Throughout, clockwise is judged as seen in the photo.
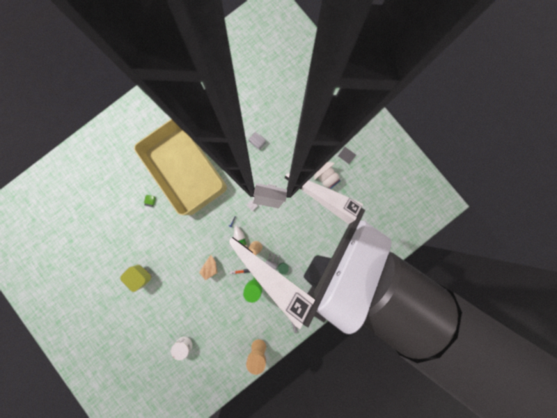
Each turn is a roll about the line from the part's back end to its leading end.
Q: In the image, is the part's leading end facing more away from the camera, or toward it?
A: Away
